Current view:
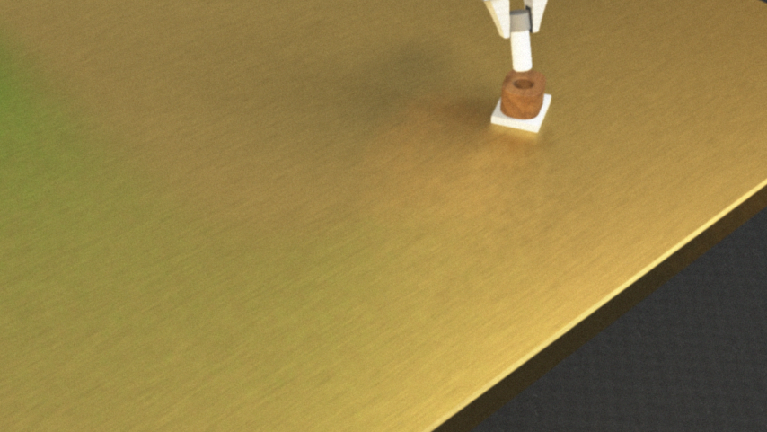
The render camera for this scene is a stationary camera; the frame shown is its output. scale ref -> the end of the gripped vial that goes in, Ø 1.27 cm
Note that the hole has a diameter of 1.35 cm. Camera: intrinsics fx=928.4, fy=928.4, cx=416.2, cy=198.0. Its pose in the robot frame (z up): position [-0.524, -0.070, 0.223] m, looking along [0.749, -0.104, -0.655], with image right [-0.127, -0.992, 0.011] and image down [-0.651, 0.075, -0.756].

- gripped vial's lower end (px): (522, 68)
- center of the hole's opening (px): (523, 82)
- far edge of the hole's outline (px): (523, 77)
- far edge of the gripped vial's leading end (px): (523, 66)
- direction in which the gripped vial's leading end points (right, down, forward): [0.13, 0.90, 0.41]
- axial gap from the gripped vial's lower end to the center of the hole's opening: 10 mm
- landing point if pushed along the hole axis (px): (521, 80)
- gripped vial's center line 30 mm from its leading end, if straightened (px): (526, 30)
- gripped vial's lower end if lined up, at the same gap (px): (524, 71)

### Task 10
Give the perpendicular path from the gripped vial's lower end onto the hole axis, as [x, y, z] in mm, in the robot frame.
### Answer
[-3.1, -0.7, 0.0]

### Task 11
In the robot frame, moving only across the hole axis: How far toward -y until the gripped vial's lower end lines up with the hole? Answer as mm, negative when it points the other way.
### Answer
1

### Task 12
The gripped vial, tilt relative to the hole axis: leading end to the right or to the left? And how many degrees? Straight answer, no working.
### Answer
right, 10 degrees

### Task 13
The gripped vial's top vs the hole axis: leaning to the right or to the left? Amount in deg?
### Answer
left, 10 degrees

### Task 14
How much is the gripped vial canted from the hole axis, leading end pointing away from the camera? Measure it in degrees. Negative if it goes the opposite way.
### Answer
-15

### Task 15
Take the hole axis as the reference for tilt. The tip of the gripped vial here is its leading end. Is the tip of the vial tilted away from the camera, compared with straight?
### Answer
No

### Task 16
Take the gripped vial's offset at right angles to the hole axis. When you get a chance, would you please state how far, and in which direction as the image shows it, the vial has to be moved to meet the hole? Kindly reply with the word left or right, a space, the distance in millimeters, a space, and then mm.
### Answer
right 1 mm
